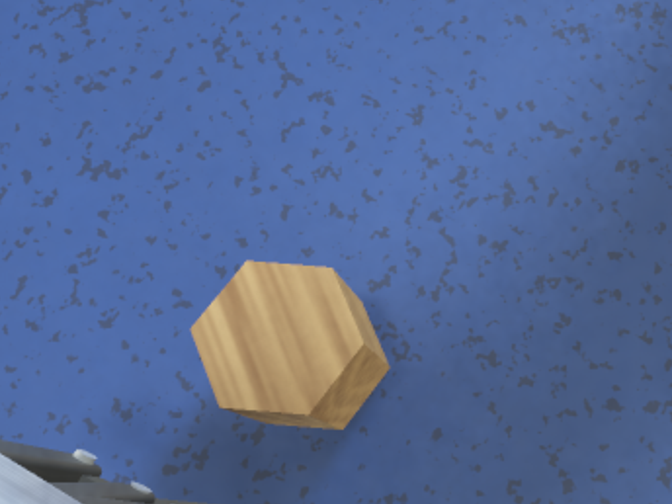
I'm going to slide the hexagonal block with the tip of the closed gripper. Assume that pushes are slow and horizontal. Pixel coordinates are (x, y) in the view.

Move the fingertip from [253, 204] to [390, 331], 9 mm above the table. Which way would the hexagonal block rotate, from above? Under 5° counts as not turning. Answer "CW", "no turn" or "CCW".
CW
